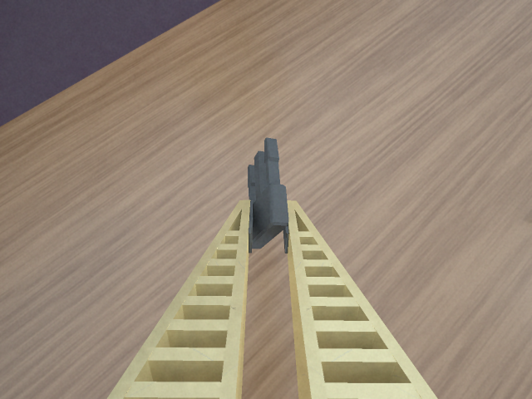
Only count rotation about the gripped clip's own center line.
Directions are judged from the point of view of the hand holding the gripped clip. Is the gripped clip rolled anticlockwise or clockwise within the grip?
Clockwise
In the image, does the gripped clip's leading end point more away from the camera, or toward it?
Away
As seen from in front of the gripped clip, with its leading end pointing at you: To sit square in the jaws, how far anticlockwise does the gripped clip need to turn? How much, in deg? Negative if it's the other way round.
-20
